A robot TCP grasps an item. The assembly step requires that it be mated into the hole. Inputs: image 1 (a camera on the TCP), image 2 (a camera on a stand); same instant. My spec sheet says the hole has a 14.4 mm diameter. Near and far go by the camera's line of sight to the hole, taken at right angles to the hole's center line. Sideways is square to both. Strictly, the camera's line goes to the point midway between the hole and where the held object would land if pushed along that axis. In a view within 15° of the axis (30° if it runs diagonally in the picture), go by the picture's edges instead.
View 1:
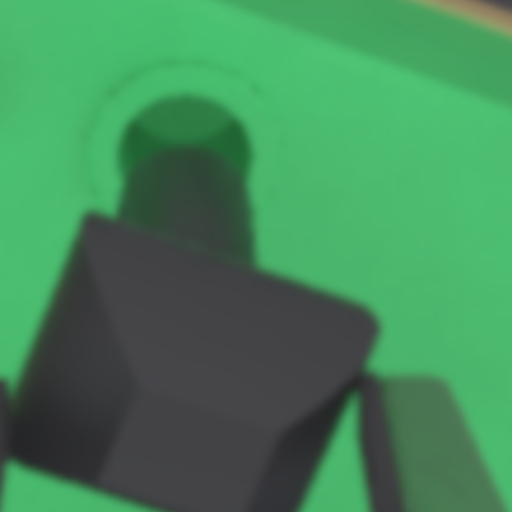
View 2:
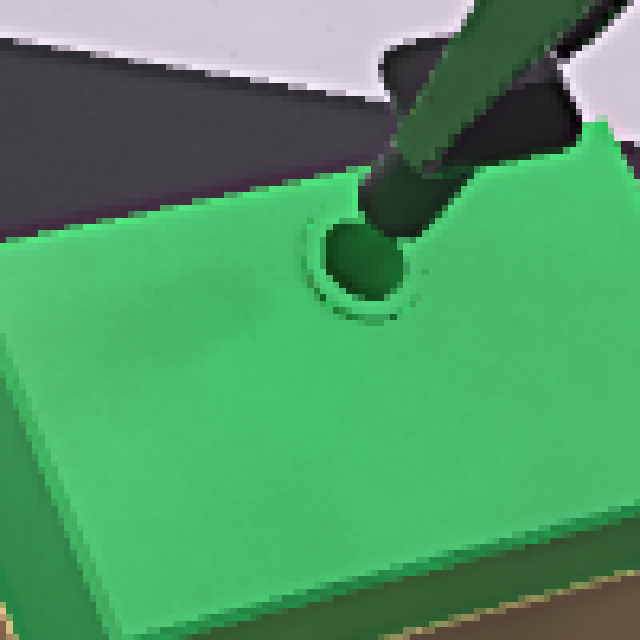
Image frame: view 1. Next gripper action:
Move the item 1.7 mm farther from the camera. Then slide it straight in.
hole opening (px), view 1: (184, 158)
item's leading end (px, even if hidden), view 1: (184, 205)
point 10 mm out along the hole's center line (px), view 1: (185, 196)
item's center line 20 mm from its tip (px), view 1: (186, 300)
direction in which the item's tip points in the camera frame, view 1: [-0.04, -0.26, 0.97]
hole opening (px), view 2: (364, 259)
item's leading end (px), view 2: (394, 204)
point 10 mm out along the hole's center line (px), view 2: (388, 230)
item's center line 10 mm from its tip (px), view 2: (419, 174)
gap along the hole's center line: 15.9 mm
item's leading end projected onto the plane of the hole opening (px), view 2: (356, 251)
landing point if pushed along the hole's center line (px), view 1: (184, 142)
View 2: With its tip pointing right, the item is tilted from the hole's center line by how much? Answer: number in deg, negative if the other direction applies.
0
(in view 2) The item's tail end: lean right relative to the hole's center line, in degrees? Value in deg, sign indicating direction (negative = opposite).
0
